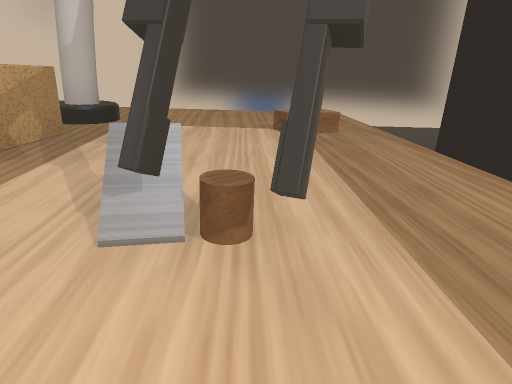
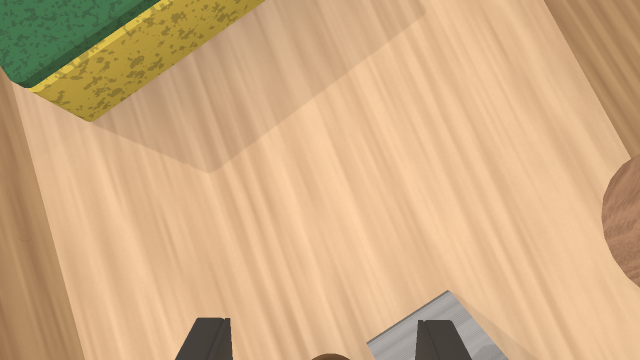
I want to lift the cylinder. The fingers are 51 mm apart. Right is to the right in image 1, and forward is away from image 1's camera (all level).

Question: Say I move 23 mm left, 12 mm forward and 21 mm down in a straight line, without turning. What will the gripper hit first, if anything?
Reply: The wedge
